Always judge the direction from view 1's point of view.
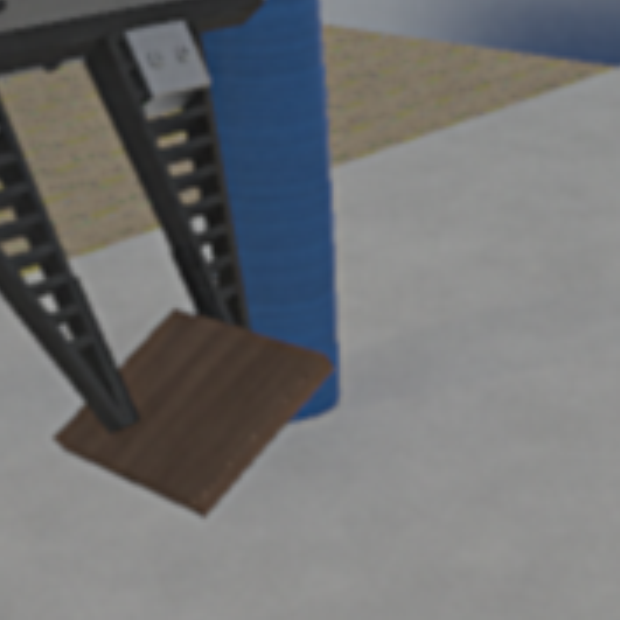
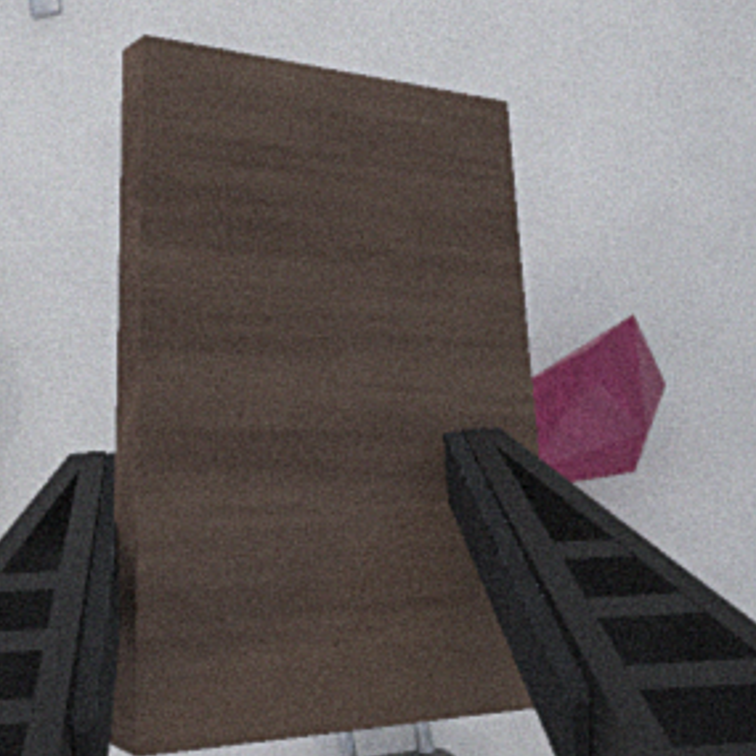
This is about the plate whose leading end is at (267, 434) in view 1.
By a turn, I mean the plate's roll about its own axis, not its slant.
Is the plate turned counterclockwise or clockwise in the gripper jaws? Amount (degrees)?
counterclockwise, 30°
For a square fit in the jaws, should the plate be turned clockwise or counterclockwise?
clockwise
